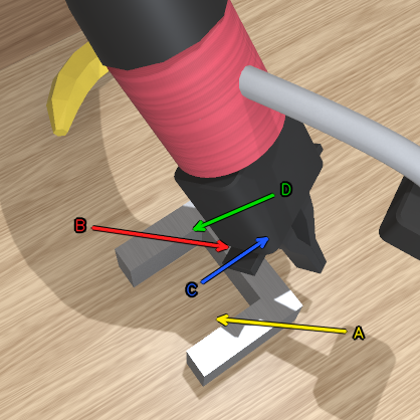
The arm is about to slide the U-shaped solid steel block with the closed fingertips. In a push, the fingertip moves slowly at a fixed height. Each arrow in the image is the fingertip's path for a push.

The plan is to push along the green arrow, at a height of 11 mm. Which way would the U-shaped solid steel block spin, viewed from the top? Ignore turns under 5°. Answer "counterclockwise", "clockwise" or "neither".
counterclockwise
